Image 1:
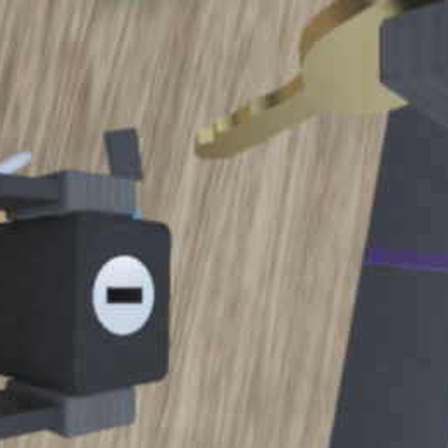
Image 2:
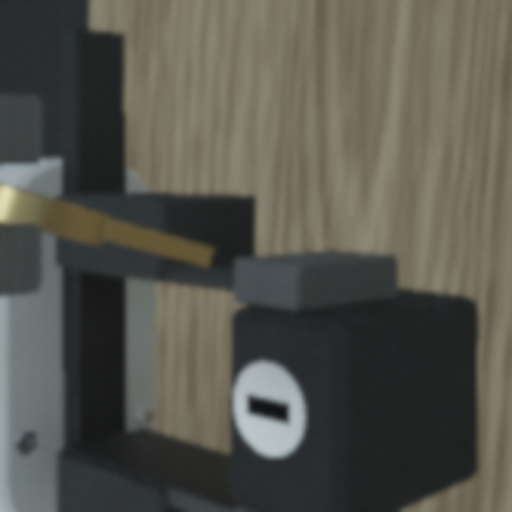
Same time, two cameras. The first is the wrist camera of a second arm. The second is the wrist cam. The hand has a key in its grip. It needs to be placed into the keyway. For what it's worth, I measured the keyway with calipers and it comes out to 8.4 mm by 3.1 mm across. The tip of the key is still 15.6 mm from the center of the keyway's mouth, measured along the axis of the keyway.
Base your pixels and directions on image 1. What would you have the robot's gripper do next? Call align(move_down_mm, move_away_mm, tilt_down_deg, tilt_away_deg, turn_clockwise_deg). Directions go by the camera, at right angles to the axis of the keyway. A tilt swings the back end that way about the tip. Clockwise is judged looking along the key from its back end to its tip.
align(23.4, -5.0, 14, -2, -8)
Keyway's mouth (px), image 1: (124, 295)
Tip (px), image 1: (198, 151)
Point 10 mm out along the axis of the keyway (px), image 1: (164, 296)
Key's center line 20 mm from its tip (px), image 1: (301, 97)
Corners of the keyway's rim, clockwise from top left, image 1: (106, 286), (142, 286), (142, 303), (105, 304)
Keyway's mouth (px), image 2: (268, 408)
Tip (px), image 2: (205, 255)
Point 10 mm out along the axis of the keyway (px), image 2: (223, 421)
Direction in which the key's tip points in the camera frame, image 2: [0.68, 0.26, 0.68]
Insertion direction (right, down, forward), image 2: [0.70, 0.02, 0.71]
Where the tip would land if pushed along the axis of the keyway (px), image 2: (278, 248)
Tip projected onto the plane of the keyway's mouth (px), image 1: (134, 163)
